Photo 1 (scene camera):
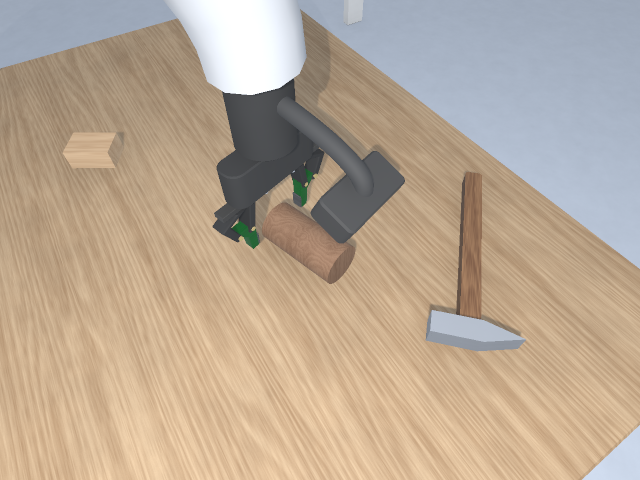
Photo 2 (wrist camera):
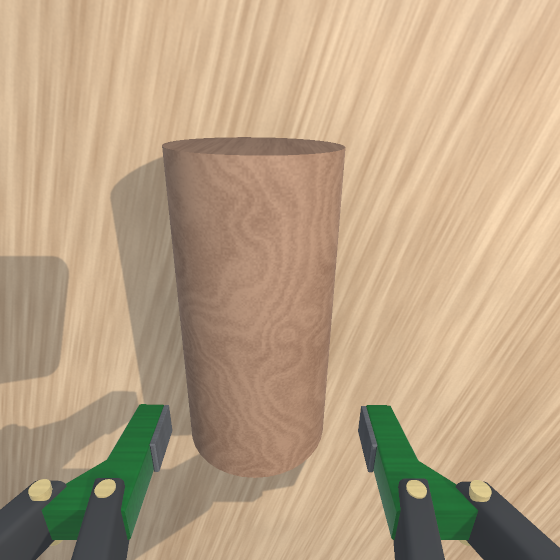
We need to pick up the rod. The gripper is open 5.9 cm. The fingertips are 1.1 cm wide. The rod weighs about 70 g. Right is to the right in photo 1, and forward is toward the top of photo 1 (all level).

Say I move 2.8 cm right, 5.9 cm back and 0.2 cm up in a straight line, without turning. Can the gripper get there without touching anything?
No.
